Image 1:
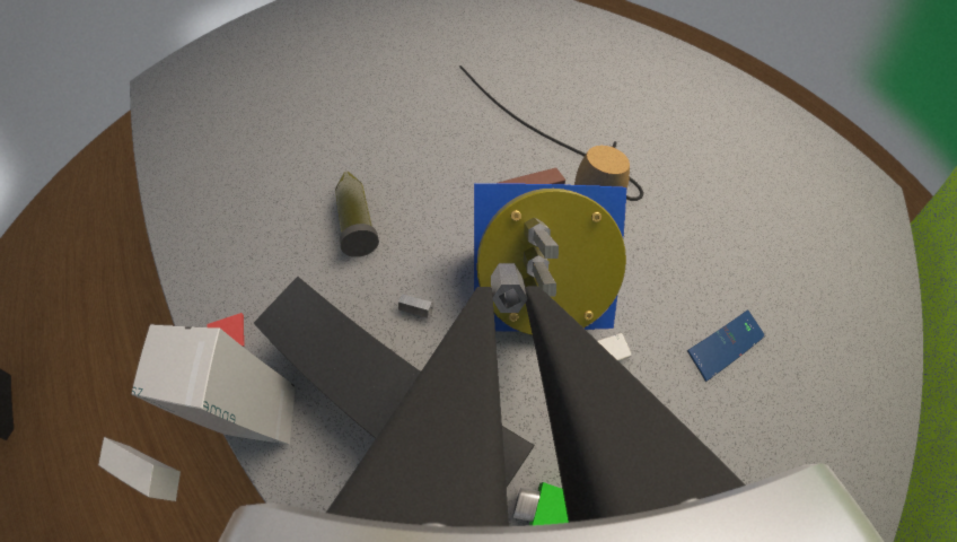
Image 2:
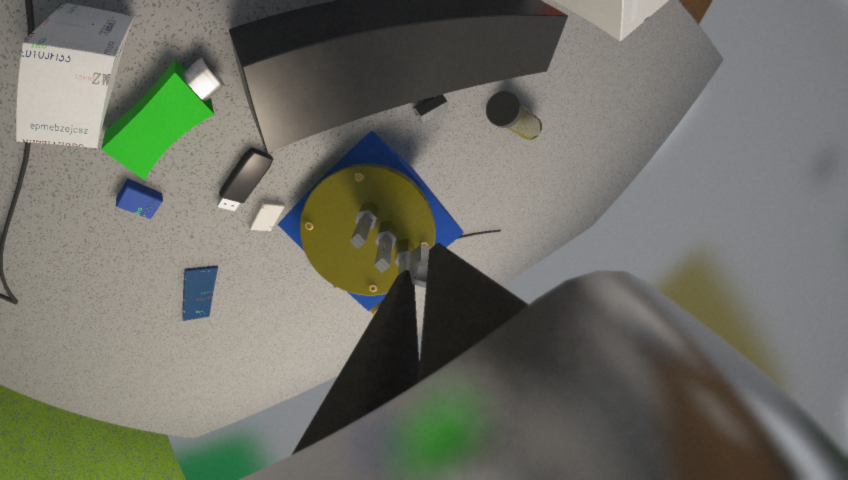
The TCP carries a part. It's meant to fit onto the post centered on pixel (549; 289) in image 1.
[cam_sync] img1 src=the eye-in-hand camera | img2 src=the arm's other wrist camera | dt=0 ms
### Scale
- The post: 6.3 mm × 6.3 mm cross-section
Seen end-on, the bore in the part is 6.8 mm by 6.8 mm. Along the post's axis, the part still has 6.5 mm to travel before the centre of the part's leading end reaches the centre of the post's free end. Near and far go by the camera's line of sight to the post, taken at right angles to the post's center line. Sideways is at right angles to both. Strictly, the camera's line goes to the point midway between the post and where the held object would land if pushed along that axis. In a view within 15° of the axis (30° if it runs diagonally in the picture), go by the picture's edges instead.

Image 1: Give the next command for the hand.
Swing the part's tail end 4.0 degrees towards the camera, pivoting on its leading end. Twist it 30.1 degrees clockwise, as seen from its tail end. Move the part 17 mm right and 16 mm away from the camera. Then push it straight on.
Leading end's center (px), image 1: (506, 276)
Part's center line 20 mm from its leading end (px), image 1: (509, 294)
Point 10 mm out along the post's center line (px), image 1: (553, 297)
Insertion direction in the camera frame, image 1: [0.00, -0.26, 0.96]
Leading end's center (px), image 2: (423, 256)
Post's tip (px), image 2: (382, 265)
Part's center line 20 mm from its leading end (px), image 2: (424, 271)
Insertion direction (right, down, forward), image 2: [-0.06, -0.32, 0.95]
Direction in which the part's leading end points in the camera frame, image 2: [-0.01, -0.26, 0.96]
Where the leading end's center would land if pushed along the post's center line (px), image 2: (423, 251)
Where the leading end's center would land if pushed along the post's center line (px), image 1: (505, 272)
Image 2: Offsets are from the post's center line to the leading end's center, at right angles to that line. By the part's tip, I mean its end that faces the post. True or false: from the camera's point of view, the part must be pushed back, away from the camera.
True
